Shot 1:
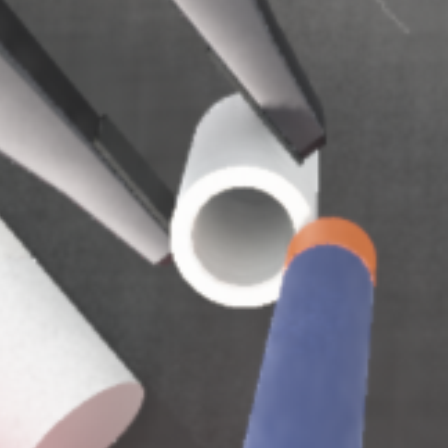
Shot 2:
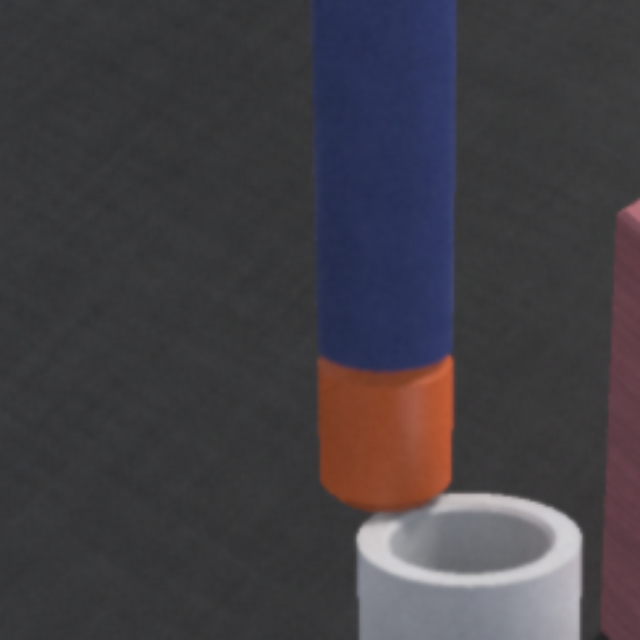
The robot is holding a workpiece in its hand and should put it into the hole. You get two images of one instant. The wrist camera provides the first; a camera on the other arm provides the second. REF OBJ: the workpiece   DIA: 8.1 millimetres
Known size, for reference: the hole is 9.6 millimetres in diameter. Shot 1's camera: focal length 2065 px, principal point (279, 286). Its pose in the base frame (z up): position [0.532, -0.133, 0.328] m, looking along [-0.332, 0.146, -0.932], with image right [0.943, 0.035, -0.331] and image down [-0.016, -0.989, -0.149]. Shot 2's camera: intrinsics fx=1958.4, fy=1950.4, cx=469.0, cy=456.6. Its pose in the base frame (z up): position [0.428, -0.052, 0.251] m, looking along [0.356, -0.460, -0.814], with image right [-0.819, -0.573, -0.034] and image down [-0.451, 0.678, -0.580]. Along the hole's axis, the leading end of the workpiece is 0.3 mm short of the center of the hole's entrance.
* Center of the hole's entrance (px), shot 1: (243, 237)
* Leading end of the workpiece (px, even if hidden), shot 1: (331, 257)
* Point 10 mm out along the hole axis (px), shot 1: (238, 272)
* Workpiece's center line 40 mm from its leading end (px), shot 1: (308, 412)
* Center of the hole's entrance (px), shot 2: (469, 537)
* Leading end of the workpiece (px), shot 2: (385, 490)
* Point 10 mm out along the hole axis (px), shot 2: (469, 378)
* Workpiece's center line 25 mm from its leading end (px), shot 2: (384, 94)
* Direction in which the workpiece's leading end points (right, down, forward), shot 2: [-0.01, 0.91, 0.42]
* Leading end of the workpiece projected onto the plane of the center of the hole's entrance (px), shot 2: (385, 494)
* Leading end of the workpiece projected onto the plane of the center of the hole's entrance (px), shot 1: (331, 257)

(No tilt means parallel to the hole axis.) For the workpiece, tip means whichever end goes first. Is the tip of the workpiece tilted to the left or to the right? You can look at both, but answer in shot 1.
The tip is tilted to the right.

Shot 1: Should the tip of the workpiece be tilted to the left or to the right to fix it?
The tip should be tilted to the left.

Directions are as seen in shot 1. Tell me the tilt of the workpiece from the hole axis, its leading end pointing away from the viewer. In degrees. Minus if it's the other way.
+1

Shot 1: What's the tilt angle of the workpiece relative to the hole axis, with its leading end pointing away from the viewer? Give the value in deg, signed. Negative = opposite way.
+1

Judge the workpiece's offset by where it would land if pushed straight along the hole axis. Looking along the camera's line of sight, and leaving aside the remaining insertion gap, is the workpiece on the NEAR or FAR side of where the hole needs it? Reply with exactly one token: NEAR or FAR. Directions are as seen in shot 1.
FAR

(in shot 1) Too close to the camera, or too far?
Too far.

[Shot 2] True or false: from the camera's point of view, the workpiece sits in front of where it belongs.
False

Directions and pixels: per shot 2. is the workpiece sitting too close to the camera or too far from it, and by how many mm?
too far from the camera, 6.6 mm
